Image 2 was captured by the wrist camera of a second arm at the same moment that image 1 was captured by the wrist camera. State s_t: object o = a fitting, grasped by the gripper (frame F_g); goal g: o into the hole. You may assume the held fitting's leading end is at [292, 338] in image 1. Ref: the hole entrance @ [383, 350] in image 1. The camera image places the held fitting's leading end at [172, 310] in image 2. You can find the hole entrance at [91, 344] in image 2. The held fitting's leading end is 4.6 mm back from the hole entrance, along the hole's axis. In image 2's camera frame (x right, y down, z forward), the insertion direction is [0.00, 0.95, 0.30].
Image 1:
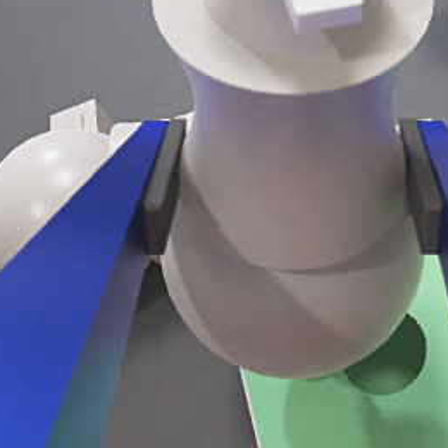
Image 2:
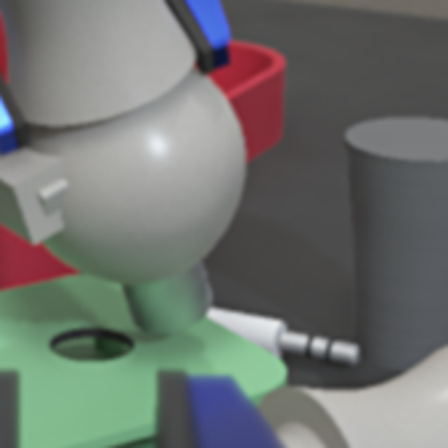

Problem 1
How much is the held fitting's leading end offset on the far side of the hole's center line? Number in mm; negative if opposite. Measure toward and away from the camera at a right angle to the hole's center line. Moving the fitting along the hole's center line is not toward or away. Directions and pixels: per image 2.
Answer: 2.2

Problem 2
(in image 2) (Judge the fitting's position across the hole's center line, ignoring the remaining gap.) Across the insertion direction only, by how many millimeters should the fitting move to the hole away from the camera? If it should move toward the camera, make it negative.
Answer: -2.2 mm

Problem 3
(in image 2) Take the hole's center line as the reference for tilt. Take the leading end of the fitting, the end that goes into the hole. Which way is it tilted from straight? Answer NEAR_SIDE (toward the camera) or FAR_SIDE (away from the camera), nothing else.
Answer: FAR_SIDE

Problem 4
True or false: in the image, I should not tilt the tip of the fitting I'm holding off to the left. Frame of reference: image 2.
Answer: False

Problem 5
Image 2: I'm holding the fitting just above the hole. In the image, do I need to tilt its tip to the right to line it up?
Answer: No

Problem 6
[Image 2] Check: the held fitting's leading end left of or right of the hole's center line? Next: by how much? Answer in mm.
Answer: right, 11.9 mm
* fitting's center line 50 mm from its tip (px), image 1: [292, 109]
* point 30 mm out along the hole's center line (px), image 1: [323, 257]
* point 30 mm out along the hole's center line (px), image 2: [91, 150]
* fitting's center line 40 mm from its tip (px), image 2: [100, 74]
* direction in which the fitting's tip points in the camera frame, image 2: [0.27, 0.85, 0.45]
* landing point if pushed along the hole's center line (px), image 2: [172, 339]
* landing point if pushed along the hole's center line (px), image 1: [302, 350]
